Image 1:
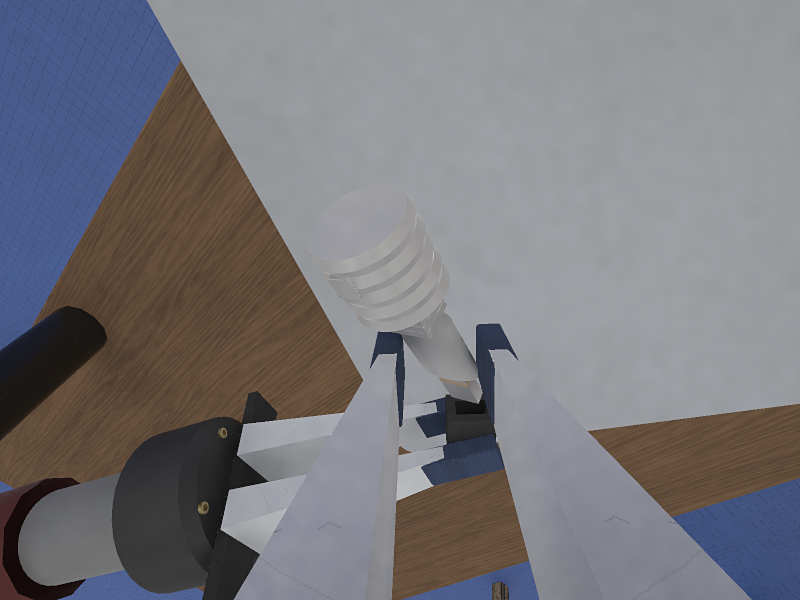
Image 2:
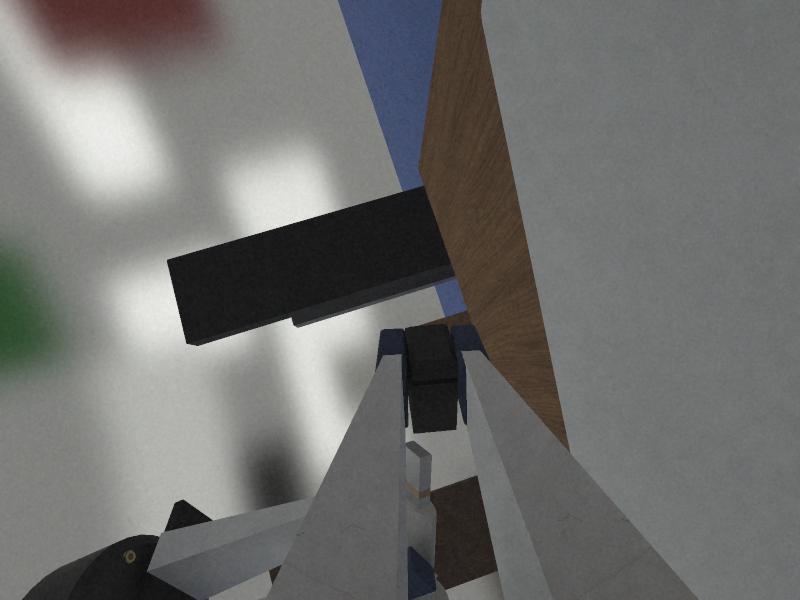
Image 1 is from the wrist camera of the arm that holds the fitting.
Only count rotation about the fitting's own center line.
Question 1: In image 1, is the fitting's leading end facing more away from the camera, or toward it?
Away
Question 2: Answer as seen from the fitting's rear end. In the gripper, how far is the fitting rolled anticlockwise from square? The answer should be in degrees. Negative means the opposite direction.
-27
